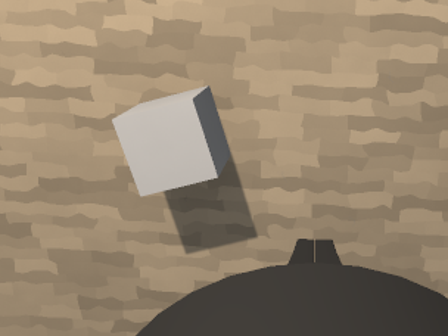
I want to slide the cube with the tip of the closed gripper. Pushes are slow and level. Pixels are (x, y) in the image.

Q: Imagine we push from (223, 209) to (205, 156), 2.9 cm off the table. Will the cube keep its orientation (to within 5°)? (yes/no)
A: no
